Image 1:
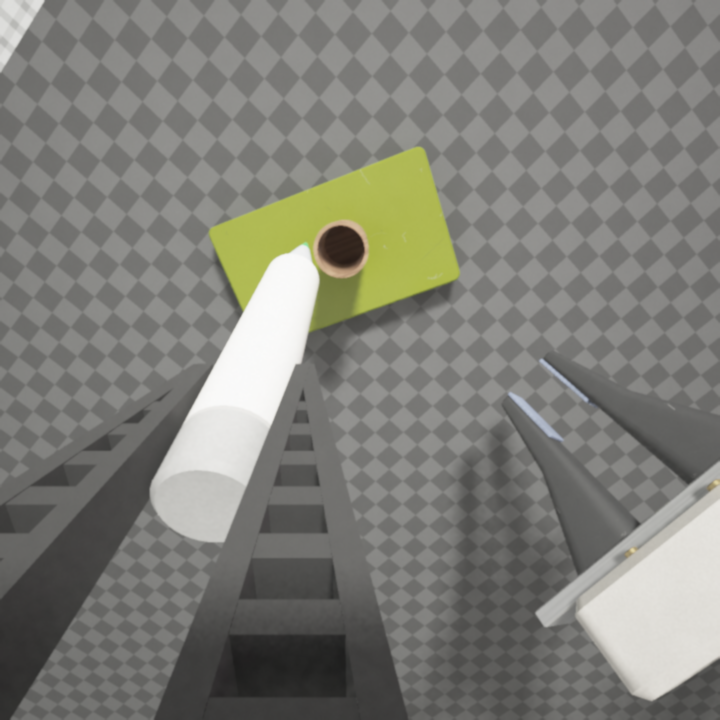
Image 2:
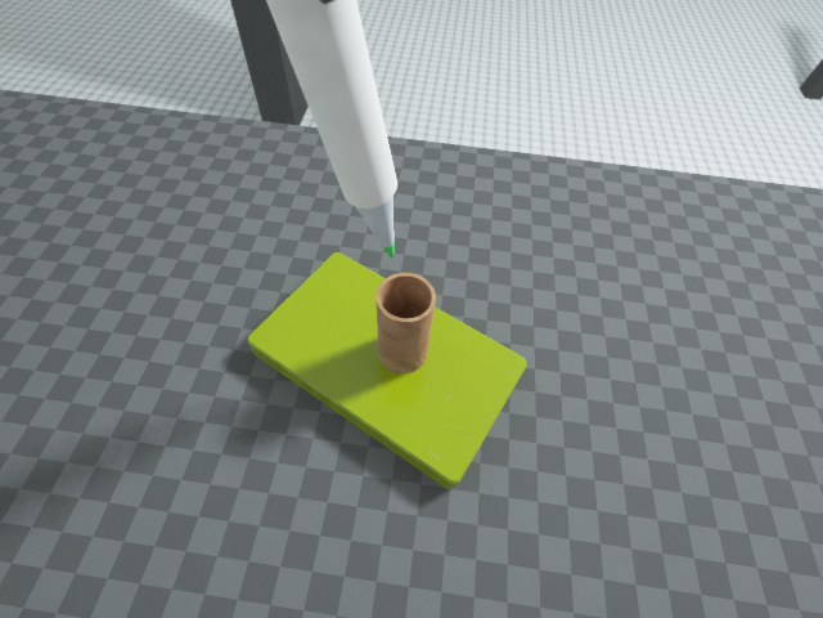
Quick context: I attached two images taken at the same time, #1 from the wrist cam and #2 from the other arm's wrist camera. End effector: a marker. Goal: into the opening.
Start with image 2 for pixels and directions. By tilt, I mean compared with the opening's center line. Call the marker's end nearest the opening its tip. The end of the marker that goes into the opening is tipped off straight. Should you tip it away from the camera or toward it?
toward
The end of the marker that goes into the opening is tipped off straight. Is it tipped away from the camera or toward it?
away
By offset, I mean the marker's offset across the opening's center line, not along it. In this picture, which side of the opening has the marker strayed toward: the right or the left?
It has strayed toward the left.
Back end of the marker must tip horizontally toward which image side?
Right
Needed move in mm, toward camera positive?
12 mm
